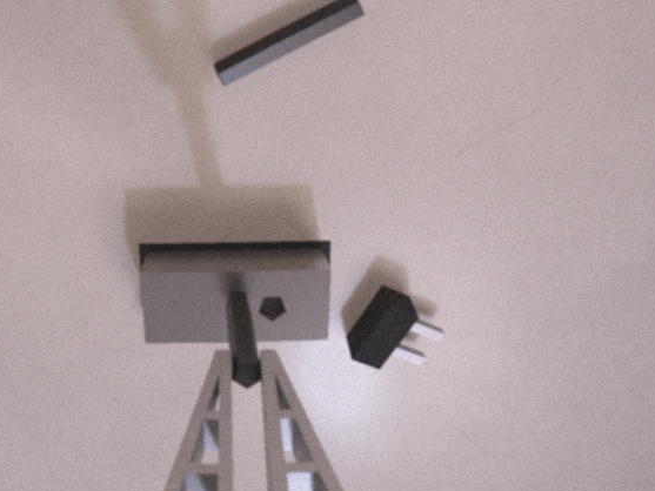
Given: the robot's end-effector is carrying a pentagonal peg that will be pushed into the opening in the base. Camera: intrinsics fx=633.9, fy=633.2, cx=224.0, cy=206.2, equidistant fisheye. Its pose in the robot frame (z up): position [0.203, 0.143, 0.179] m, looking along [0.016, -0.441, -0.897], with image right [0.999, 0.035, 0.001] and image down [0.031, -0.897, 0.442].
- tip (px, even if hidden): (237, 300)
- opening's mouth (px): (272, 308)
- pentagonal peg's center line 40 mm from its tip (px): (246, 367)
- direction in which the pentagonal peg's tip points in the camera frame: [-0.03, -0.27, 0.96]
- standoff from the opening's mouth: 1.2 mm
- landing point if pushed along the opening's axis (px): (237, 299)
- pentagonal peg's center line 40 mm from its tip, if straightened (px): (240, 365)
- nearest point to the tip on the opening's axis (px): (272, 309)
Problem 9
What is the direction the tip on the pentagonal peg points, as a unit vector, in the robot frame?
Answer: [-0.03, -0.19, -0.98]
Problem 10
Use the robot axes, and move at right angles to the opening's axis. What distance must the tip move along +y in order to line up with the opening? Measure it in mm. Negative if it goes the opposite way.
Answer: -2.5
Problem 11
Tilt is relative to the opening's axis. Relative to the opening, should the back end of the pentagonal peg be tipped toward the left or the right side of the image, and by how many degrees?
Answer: Toward the left side, 2 degrees
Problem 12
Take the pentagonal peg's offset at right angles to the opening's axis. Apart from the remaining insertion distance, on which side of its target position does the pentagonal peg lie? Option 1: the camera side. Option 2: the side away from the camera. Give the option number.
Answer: 1
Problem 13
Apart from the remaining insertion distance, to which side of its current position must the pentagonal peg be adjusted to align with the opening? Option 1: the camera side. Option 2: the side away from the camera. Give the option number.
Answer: 2
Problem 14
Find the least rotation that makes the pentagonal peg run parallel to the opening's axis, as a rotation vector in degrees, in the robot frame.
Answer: [0, -2, 0]
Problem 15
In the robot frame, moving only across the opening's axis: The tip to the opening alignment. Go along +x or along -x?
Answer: +x
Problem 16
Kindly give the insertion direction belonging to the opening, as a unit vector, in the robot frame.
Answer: [0.01, -0.20, -0.98]
